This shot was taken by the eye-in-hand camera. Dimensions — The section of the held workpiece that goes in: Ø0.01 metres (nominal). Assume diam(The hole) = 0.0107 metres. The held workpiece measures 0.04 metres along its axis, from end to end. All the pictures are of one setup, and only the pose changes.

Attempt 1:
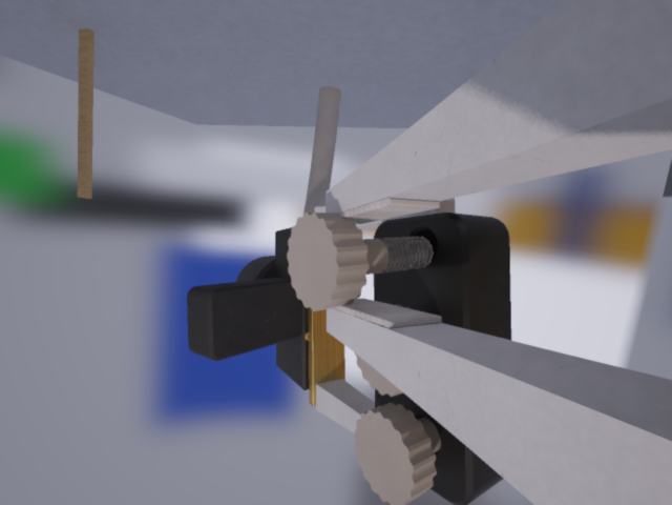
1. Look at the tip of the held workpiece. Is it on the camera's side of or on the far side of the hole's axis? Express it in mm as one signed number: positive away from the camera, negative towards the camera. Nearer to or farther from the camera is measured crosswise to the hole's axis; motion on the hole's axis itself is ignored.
-0.1

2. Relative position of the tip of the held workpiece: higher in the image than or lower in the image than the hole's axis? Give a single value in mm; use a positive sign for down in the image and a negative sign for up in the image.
+1.7
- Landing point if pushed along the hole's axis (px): (421, 252)
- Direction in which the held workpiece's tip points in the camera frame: [0.82, -0.06, 0.56]

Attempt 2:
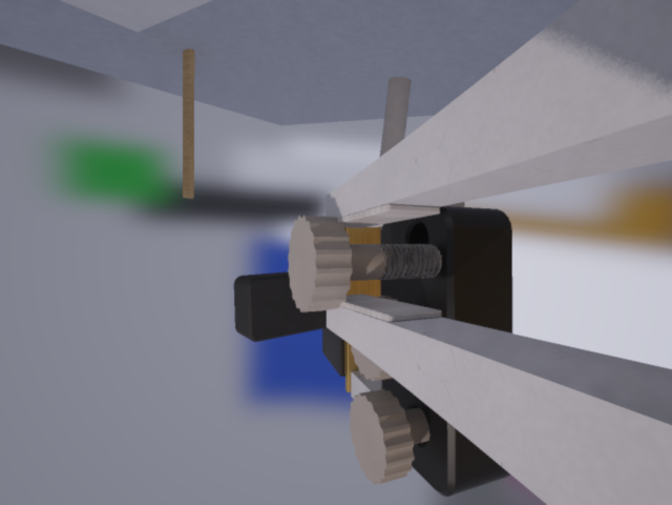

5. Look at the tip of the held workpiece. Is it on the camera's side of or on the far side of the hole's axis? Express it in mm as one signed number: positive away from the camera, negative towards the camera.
-7.8

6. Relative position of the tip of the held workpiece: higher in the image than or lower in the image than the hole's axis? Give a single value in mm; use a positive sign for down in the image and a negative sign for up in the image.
+6.4
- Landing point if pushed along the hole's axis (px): (432, 261)
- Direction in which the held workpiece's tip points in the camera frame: [0.93, 0.00, 0.38]

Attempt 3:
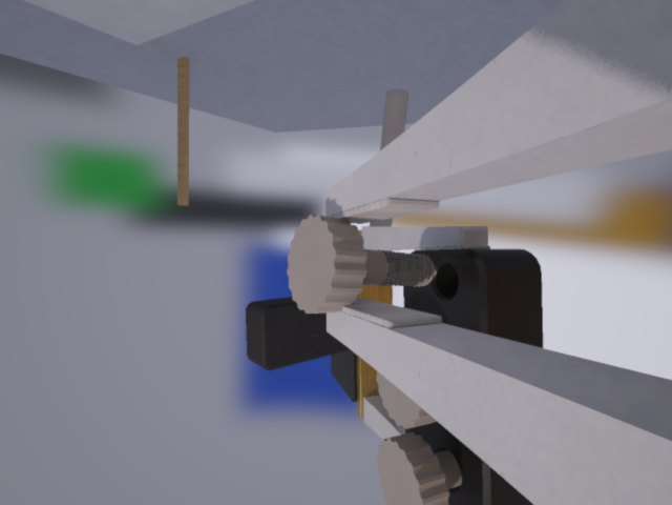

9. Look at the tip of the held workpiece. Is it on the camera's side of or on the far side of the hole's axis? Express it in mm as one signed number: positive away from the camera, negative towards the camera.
+0.6

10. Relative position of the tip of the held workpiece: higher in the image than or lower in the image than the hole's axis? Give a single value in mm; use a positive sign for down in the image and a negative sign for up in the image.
-3.5
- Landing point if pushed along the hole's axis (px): (442, 269)
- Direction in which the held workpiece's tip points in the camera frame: [0.84, 0.07, 0.54]

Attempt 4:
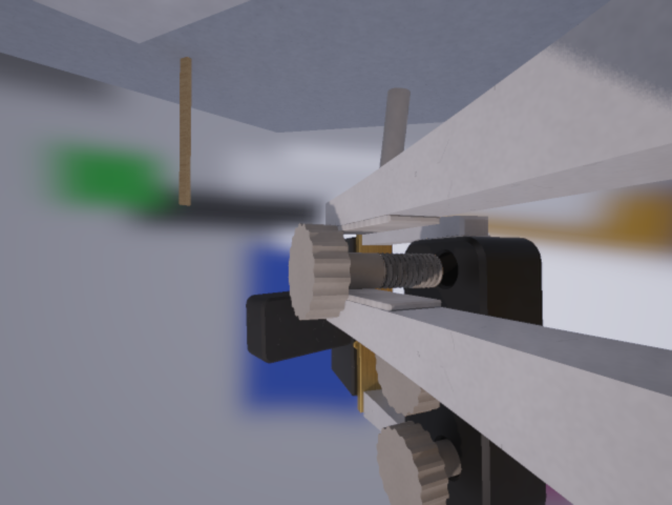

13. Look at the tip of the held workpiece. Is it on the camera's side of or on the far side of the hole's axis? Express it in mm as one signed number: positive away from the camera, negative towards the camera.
-4.4

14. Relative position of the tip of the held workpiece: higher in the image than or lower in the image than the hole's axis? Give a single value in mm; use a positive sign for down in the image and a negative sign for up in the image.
+0.3
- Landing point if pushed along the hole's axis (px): (454, 269)
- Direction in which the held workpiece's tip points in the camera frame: [0.93, 0.01, 0.36]

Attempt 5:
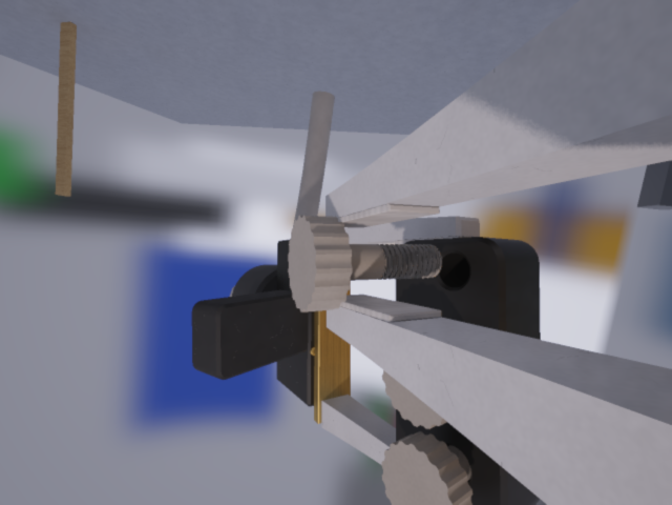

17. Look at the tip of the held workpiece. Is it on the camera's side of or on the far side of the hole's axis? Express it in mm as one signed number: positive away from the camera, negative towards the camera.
+1.6

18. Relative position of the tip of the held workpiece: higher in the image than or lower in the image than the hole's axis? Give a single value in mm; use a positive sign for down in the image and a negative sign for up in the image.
-2.9
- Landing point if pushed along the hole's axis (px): (446, 261)
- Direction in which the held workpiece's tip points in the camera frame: [0.93, 0.00, 0.38]

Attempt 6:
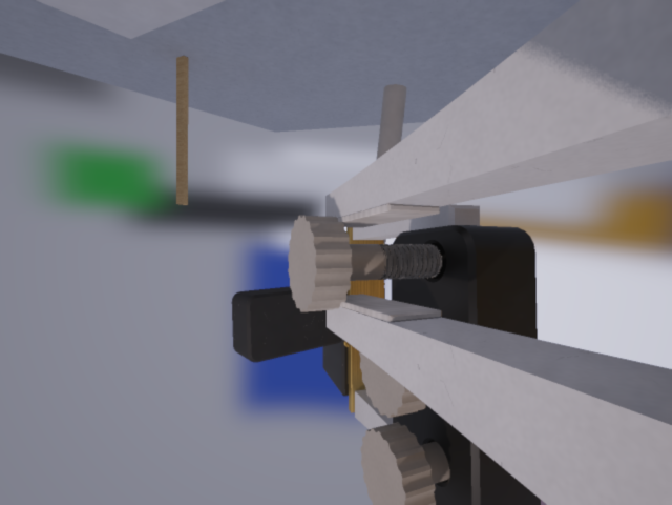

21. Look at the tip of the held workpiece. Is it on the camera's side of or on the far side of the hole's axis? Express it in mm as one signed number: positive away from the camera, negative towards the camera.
0.0

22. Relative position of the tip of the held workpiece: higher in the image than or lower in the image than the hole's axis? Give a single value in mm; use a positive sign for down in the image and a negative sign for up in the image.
0.0
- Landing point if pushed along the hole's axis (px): (431, 261)
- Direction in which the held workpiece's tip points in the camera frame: [0.93, 0.00, 0.38]

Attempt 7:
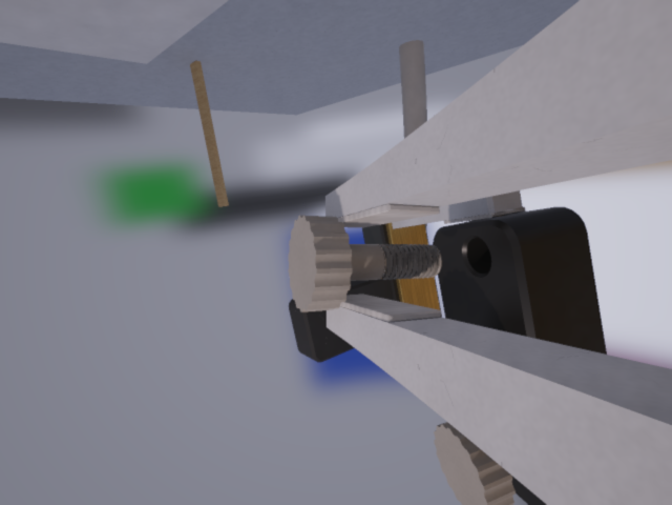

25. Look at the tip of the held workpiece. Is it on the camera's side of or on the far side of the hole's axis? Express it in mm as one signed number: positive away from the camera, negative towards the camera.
+3.8

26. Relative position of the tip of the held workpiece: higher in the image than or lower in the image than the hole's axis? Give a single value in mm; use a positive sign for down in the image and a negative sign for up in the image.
-1.7
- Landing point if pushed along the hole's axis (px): (466, 252)
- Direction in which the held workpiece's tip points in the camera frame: [0.93, 0.00, 0.38]

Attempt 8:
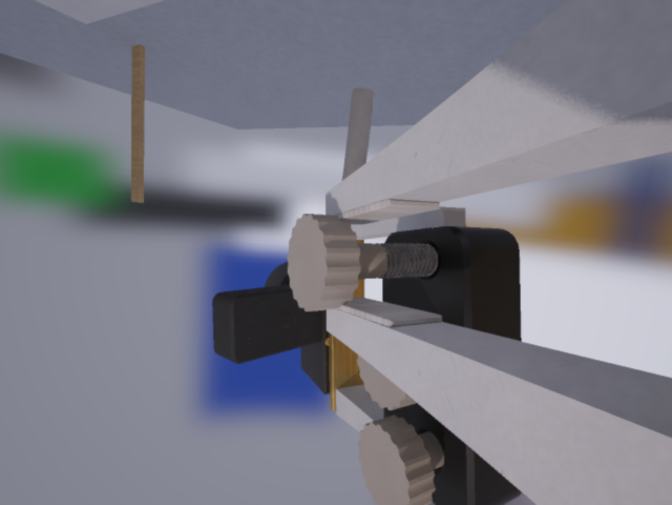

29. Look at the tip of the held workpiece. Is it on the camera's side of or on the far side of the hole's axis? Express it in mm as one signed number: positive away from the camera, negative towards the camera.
-1.9
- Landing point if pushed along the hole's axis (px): (430, 259)
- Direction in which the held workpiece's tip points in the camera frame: [0.88, 0.00, 0.47]
